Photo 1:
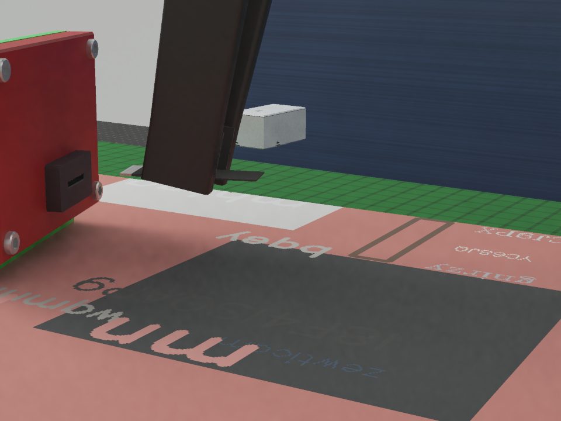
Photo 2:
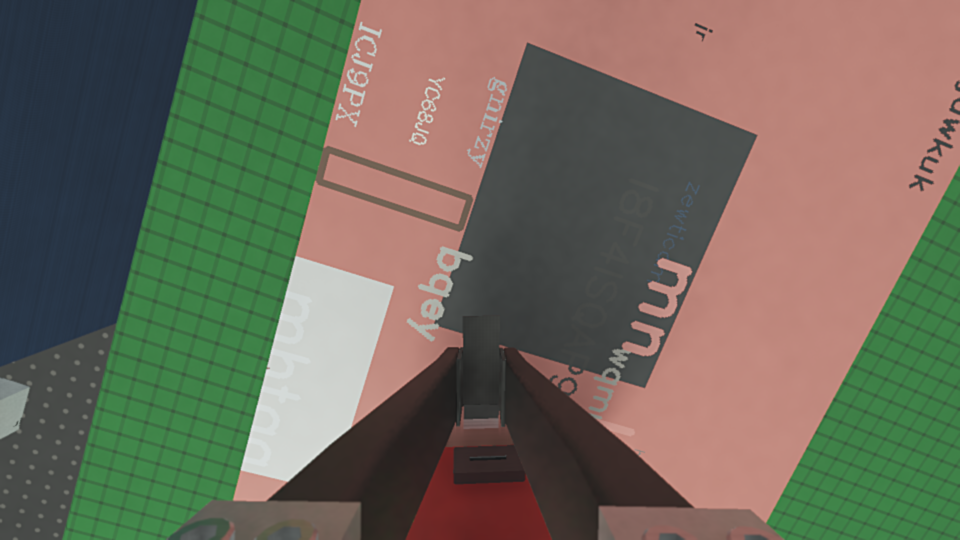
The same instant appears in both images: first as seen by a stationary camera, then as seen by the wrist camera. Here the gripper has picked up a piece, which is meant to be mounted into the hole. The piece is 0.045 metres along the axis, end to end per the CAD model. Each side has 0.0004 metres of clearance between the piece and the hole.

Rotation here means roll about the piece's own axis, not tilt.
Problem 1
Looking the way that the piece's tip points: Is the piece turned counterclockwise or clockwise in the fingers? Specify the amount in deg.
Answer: Counterclockwise, 4°
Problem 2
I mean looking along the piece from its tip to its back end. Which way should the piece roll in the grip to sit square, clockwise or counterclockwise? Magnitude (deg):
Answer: Counterclockwise, 4°
